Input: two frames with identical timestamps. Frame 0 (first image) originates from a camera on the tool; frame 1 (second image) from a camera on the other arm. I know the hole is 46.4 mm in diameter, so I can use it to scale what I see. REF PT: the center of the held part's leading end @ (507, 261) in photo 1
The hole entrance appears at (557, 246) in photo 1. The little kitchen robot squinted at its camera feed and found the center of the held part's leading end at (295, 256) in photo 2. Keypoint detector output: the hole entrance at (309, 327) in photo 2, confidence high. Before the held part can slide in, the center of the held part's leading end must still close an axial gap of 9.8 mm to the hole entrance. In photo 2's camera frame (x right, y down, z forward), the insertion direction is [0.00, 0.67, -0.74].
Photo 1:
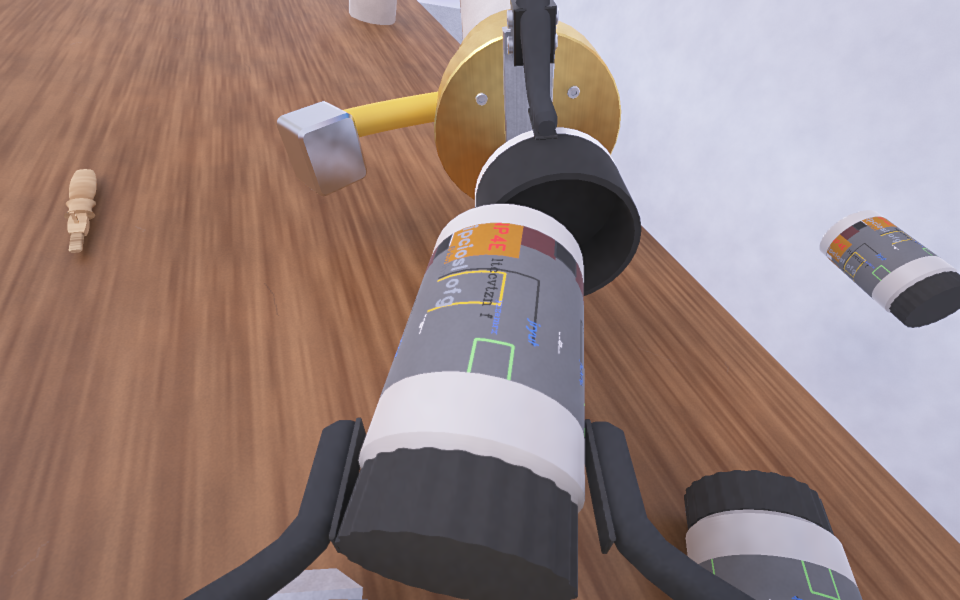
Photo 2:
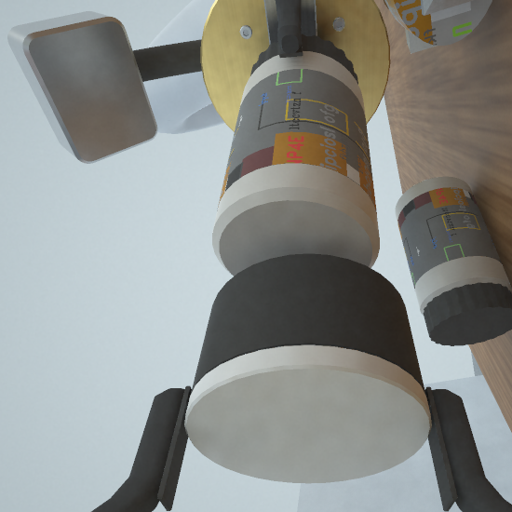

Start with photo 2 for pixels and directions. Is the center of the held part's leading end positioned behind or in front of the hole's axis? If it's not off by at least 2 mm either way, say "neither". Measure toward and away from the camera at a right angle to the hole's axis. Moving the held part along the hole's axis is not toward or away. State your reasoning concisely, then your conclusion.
Photo 2: leading end at (295, 256), hole at (309, 327)
Photo 1: leading end at (507, 261), hole at (557, 246)
Let g be the gap along the axis, d the offset away from photo 2's camera, and s the offset to the right in photo 2
s ≈ -3.8 mm
In photo 2 it looks 17.7 mm out along the axis: 0.77 g - 0.64 d - 0.01 s = 17.7
In photo 1 it looks -14.7 mm across the axis (right is positive): 0.98 d - 0.21 s = -14.7
Solving: g = 9.8 mm, d = -15.8 mm
=> In front

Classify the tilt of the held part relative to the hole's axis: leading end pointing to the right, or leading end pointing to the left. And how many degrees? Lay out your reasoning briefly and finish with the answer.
Leading end at (295, 256)
50 mm back along its center line: (301, 137)
If it were straight, that would be at (300, 161)
The difference has a component of 1.2 px to the right
At about 2.99 px/mm, that's 1.2 / 2.99 = 0.4 mm
Its rear end leans asin(0.4 / 50) = 0° that way
=> 0°

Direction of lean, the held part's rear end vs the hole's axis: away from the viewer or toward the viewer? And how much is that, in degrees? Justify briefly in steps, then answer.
Leading end at (295, 256)
50 mm back along its center line: (301, 137)
If it were straight, that would be at (300, 161)
The difference has a component of 25.2 px toward the viewer
At about 2.8 px/mm, that's 25.2 / 2.8 = 9.0 mm
Its rear end leans asin(9.0 / 50) = 10° that way, so its leading end points away from the viewer
=> 10° toward

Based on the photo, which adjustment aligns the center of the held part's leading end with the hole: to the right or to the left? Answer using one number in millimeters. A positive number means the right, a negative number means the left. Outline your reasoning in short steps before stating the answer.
Leading end at (295, 256), hole at (309, 327)
Gap along the axis ≈ 9.8 mm
Pushed straight in, it lands at (294, 283)
Its miss has a component of 15.3 px to the left
Scale that way ≈ 4.06 px/mm
Offset = 15.3 / 4.06 = 3.8 mm
=> 3.8
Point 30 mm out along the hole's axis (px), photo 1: (574, 318)
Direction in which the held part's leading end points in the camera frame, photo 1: [0.17, -0.70, 0.69]
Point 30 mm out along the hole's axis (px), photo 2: (309, 253)
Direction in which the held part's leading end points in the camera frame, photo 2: [-0.01, 0.79, -0.61]
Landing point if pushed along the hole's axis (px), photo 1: (505, 240)

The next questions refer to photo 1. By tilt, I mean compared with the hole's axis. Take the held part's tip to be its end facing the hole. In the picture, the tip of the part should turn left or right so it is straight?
left

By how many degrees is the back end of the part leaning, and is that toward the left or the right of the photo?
10°, toward the left.

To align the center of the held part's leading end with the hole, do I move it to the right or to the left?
Right

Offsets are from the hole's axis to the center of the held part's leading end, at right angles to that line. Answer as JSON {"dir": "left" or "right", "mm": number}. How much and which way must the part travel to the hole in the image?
{"dir": "right", "mm": 15.2}
